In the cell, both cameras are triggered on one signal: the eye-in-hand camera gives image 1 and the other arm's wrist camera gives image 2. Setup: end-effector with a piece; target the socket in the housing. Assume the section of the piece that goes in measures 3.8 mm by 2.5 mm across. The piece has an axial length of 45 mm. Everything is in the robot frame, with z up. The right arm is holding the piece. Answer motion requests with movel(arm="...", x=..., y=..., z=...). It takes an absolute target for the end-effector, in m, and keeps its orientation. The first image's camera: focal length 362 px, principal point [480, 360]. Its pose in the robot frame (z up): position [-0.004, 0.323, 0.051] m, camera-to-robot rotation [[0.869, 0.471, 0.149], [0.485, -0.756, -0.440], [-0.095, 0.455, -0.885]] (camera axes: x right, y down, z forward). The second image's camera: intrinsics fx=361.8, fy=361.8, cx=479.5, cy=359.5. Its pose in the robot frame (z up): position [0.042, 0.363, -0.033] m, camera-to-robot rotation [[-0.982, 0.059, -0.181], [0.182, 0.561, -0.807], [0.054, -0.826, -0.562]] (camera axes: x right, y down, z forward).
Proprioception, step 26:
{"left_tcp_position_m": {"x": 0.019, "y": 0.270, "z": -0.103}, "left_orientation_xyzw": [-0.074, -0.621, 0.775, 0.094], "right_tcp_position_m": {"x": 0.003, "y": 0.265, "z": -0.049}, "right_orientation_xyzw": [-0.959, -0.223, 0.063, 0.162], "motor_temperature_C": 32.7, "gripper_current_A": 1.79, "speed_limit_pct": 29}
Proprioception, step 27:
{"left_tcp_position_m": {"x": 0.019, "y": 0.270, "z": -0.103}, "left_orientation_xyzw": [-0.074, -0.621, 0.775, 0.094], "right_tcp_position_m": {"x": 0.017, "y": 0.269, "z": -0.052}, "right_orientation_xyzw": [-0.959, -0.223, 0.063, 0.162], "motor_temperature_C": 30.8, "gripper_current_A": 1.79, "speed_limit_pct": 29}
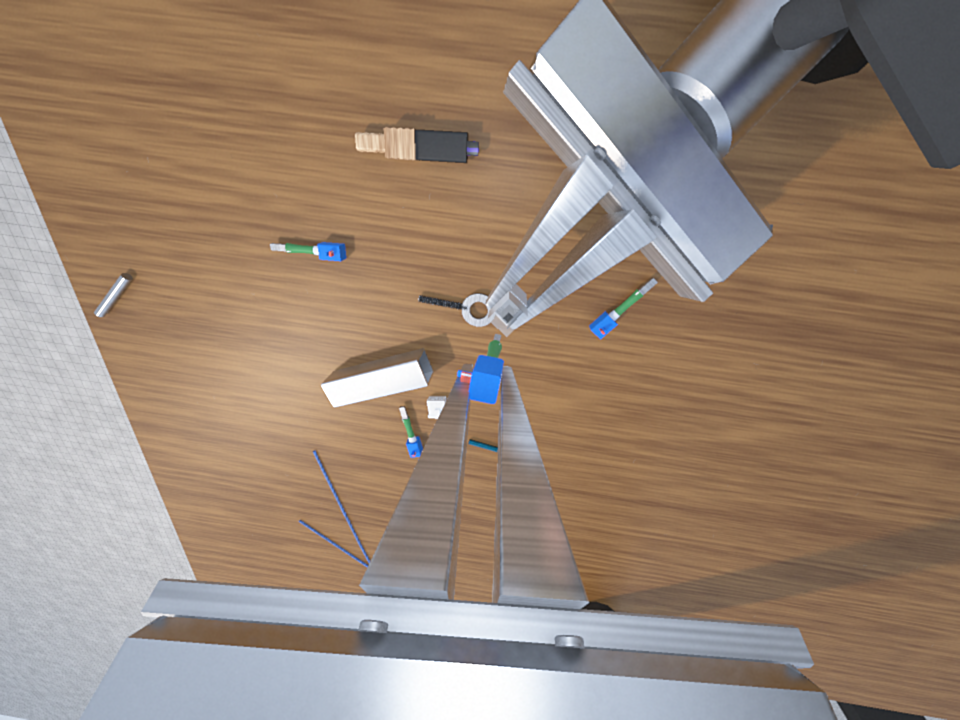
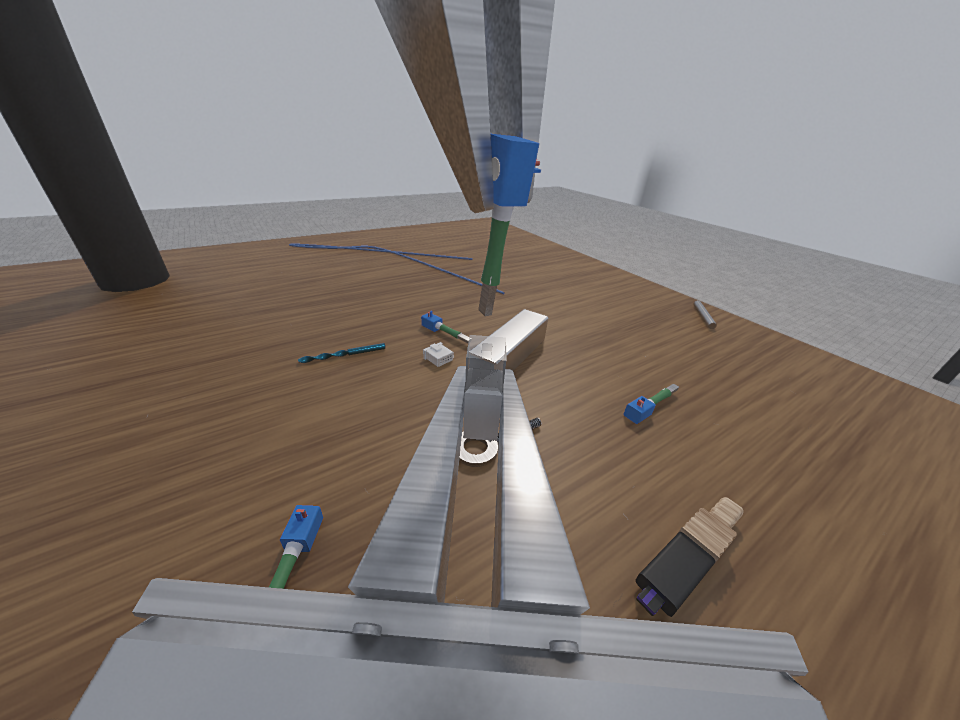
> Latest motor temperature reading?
30.8 C

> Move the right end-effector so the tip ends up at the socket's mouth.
movel(arm="right", x=0.017, y=0.276, z=-0.060)
